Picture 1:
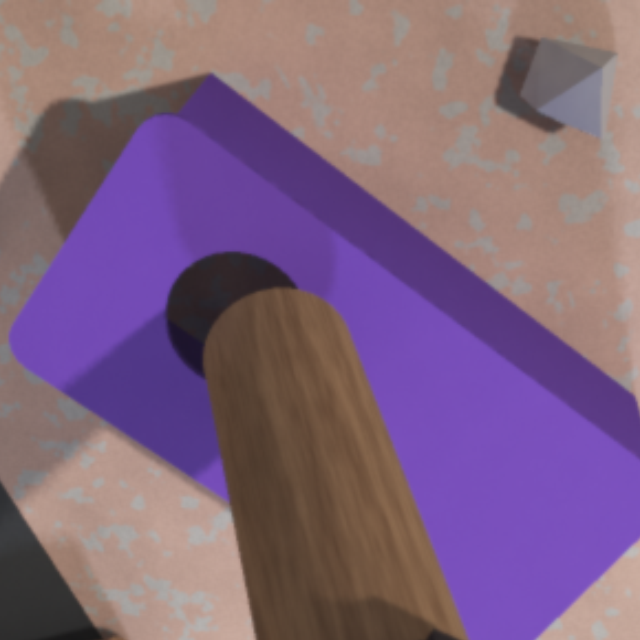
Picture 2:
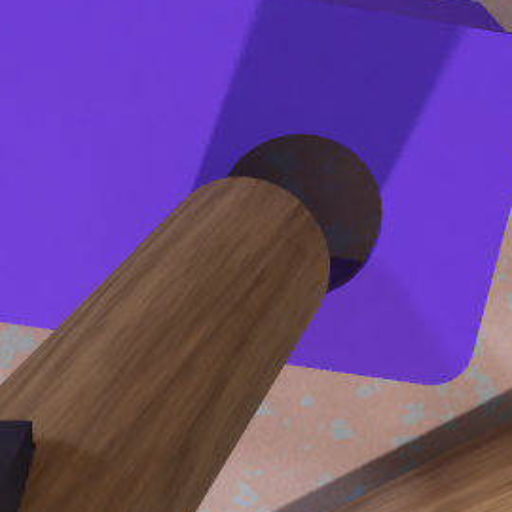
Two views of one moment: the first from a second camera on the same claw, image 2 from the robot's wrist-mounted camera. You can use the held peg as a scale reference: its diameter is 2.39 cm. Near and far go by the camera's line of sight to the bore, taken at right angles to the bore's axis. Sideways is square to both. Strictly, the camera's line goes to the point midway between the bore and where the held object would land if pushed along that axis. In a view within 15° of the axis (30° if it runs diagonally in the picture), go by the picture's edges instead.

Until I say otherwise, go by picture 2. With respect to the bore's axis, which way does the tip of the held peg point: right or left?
right
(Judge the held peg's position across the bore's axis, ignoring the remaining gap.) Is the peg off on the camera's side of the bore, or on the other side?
the other side
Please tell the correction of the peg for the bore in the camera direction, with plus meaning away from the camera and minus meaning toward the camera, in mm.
-1.8 mm
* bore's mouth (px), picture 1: [236, 322]
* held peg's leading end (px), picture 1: [278, 357]
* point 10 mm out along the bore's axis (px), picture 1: [227, 345]
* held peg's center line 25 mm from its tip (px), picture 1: [302, 441]
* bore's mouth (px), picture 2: [299, 218]
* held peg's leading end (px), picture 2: [245, 262]
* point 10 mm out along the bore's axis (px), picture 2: [302, 240]
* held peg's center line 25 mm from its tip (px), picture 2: [193, 329]
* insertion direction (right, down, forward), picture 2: [-0.01, -0.50, 0.86]
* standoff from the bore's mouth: 11.4 mm
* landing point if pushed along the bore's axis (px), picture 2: [243, 237]
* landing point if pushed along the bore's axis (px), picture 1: [286, 330]
